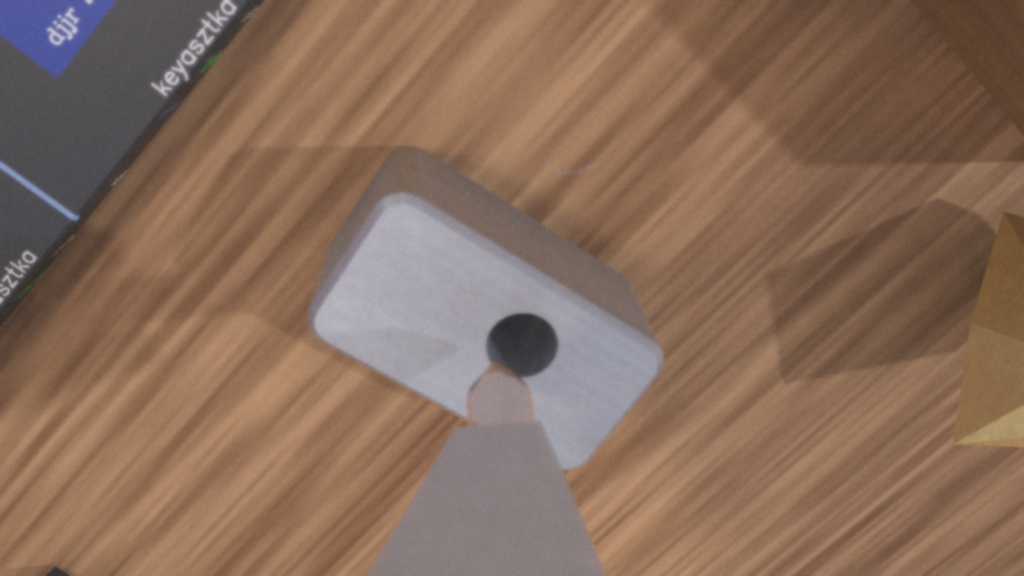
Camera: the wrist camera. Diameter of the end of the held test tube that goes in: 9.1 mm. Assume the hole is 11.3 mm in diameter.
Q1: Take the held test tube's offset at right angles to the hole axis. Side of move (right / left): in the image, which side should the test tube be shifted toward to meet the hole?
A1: Right

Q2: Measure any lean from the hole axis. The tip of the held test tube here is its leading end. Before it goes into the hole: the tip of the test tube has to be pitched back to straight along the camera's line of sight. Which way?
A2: Away from the lens
